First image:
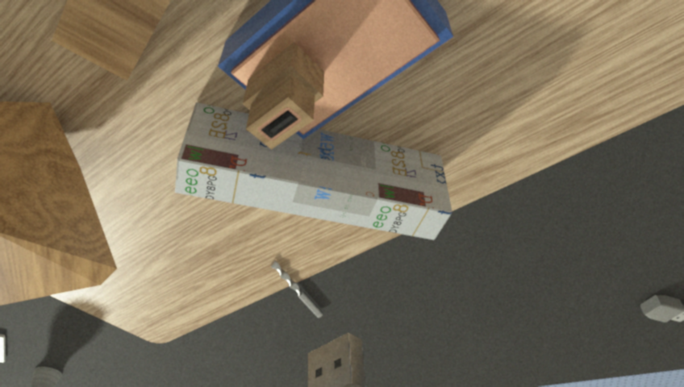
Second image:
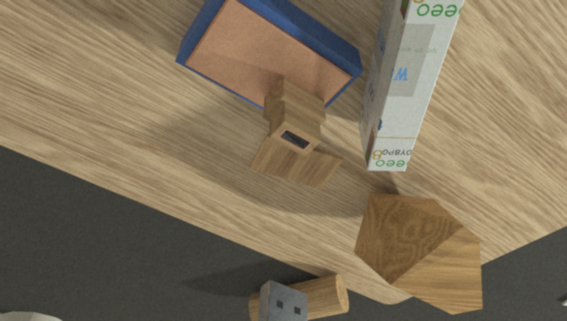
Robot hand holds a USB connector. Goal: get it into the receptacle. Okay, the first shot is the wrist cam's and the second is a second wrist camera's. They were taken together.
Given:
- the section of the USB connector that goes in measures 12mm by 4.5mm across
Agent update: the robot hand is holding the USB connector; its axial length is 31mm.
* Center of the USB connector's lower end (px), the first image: (334, 346)
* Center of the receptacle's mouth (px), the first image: (279, 124)
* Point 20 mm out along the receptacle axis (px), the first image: (273, 167)
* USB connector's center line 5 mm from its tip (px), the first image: (335, 368)
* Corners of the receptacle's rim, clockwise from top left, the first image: (260, 129), (287, 109), (298, 119), (271, 138)
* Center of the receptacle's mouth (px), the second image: (295, 139)
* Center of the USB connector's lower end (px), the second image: (284, 290)
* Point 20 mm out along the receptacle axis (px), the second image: (296, 175)
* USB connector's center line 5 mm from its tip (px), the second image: (283, 308)
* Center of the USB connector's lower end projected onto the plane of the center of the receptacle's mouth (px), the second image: (284, 106)
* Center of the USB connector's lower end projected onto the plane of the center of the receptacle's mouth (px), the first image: (337, 123)

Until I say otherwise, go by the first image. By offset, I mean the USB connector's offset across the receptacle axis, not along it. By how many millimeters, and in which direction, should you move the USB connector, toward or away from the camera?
2.2 mm away from the camera

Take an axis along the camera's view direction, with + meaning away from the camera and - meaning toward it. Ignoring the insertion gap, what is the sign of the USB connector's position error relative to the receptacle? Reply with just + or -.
-

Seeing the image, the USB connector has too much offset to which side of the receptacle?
The right

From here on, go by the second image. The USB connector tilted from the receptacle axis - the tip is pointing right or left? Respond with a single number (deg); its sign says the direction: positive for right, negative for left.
1.8
